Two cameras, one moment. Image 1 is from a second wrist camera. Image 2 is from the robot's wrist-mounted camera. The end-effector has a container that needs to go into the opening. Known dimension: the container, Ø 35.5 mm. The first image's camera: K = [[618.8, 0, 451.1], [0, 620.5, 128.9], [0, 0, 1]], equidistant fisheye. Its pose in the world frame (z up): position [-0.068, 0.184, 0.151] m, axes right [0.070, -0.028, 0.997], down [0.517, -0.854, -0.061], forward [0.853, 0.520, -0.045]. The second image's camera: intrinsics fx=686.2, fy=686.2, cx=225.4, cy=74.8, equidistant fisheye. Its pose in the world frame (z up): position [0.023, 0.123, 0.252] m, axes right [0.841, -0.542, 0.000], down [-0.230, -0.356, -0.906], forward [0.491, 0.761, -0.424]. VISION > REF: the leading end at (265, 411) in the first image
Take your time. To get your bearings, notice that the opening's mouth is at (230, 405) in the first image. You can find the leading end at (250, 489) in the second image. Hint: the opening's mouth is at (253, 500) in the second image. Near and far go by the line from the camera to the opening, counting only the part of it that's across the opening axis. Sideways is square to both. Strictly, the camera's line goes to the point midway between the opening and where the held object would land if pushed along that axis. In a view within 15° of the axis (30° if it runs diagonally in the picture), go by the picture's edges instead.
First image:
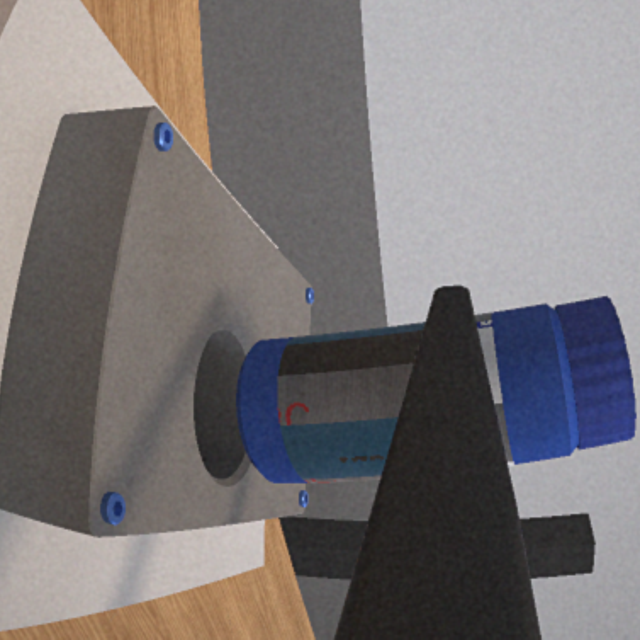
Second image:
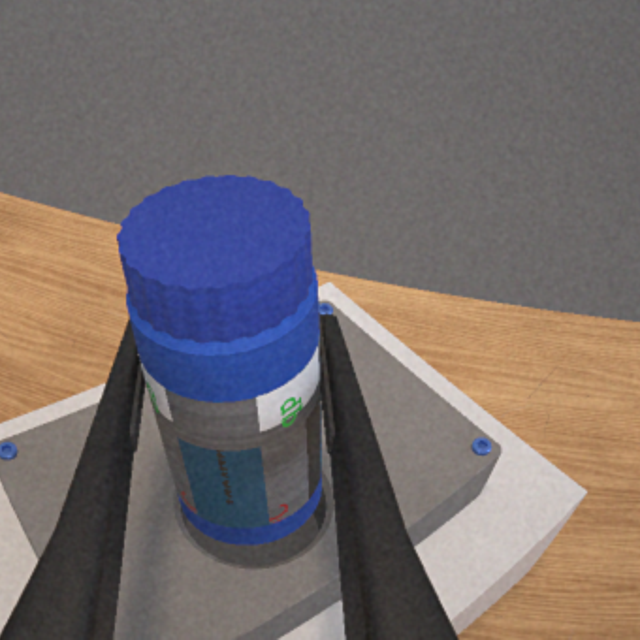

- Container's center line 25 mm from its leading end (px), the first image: (364, 405)
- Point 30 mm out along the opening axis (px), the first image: (347, 410)
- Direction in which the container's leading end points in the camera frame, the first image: [-0.98, 0.17, 0.05]
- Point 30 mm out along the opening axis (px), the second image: (257, 439)
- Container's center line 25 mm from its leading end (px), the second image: (242, 431)
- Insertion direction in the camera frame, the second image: [0.00, 0.91, 0.42]
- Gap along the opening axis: 10 mm
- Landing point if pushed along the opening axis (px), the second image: (249, 507)
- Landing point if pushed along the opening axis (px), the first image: (227, 409)
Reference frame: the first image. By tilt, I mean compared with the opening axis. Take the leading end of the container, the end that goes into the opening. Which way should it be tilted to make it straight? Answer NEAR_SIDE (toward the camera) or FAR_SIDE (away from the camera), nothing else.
NEAR_SIDE
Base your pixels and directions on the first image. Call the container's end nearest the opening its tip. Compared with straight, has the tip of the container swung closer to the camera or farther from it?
farther
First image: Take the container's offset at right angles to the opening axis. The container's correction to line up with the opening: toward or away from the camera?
Away
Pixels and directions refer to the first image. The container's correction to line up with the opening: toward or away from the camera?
Away
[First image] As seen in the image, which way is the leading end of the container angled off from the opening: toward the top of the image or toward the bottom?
bottom
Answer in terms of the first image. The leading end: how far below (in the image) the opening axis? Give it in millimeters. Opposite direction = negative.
1
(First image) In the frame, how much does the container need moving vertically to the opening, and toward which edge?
1 mm, toward the top edge
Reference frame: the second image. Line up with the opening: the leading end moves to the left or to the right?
Right
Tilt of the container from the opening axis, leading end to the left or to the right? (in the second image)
Right
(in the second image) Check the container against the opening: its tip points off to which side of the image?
Right
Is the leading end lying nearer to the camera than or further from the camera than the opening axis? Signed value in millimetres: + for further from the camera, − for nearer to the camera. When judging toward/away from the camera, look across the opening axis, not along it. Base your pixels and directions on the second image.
-2
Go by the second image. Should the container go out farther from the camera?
Yes
